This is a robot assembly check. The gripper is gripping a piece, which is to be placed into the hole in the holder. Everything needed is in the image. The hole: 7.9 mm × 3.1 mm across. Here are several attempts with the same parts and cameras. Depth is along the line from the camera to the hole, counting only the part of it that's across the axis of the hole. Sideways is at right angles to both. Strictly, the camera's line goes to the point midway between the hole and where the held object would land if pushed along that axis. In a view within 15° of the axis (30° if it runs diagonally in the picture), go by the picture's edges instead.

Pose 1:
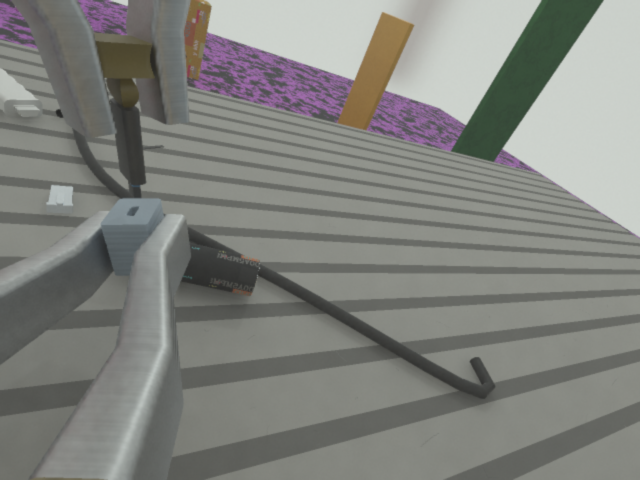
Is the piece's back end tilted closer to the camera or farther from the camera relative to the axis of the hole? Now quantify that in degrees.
3 degrees closer
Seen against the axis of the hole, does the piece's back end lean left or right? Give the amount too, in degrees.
5 degrees right
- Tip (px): (135, 194)
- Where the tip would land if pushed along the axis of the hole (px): (138, 210)

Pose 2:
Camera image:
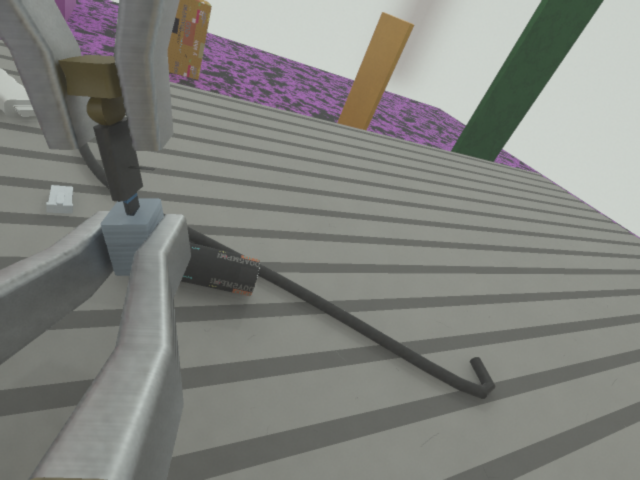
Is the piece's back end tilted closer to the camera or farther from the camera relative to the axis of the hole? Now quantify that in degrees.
0 degrees
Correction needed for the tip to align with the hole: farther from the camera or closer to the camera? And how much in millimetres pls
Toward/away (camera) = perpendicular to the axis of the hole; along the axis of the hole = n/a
0 mm
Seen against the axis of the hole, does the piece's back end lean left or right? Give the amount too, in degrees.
0 degrees
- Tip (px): (132, 210)
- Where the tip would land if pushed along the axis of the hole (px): (132, 210)

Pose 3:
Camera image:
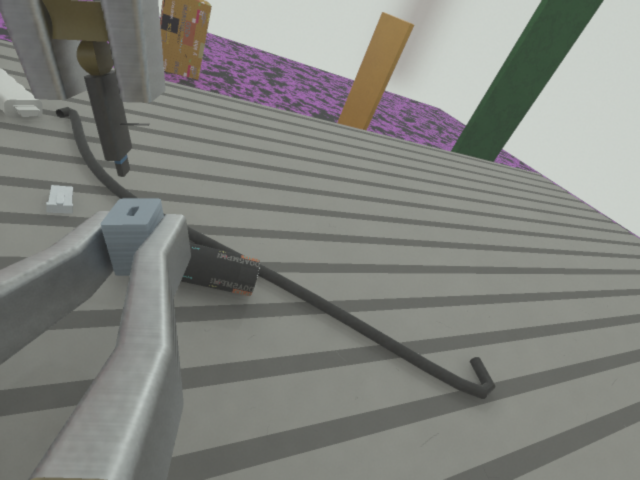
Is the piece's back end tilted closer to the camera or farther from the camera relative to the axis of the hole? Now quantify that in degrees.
0 degrees
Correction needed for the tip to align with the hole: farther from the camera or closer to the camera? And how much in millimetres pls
0 mm
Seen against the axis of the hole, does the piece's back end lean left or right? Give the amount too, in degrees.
0 degrees
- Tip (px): (123, 173)
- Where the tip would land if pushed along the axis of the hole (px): (132, 210)

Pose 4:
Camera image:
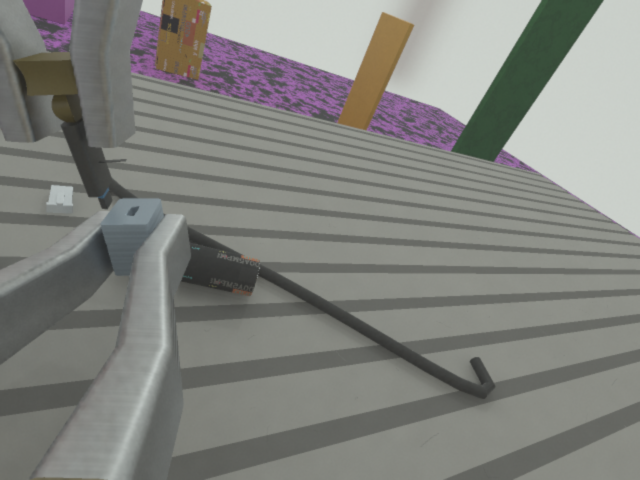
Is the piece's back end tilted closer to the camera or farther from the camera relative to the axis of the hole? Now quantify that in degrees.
1 degree closer
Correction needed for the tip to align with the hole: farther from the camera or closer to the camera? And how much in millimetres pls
8 mm closer
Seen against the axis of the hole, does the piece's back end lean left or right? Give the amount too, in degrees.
4 degrees left
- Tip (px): (107, 205)
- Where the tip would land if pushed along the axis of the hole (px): (107, 205)

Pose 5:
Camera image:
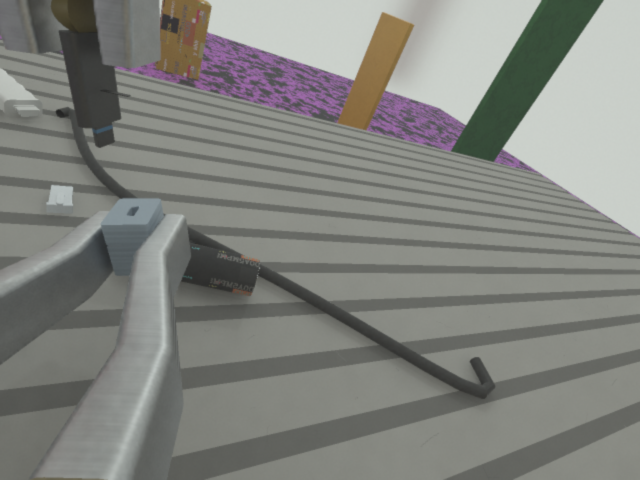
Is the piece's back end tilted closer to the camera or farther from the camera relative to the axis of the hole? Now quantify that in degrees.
3 degrees closer
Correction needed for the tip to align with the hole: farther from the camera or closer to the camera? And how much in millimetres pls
3 mm farther
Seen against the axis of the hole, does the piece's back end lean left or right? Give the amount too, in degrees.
4 degrees right
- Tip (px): (104, 144)
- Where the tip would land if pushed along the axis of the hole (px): (122, 216)

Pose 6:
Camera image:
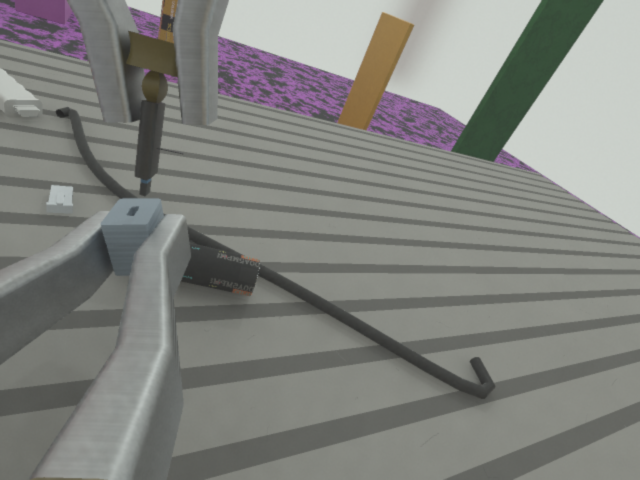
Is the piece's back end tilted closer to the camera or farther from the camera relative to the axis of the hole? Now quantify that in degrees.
7 degrees farther
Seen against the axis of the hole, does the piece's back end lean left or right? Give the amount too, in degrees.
16 degrees right
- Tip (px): (144, 193)
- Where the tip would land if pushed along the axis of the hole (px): (148, 210)

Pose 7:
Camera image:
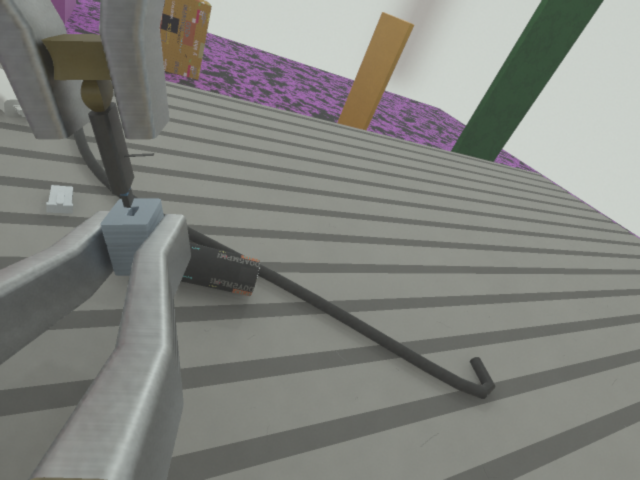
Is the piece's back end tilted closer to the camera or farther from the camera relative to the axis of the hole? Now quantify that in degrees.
2 degrees closer
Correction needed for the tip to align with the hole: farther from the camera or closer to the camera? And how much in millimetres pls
7 mm farther
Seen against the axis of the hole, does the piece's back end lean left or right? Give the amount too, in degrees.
2 degrees left
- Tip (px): (128, 203)
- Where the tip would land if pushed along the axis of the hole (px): (132, 219)

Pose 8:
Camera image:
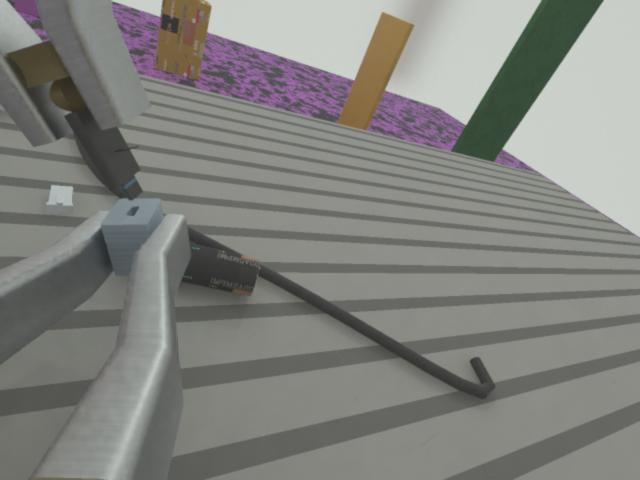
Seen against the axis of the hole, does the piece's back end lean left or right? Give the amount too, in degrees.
16 degrees left
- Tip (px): (135, 196)
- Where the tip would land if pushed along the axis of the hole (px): (138, 210)
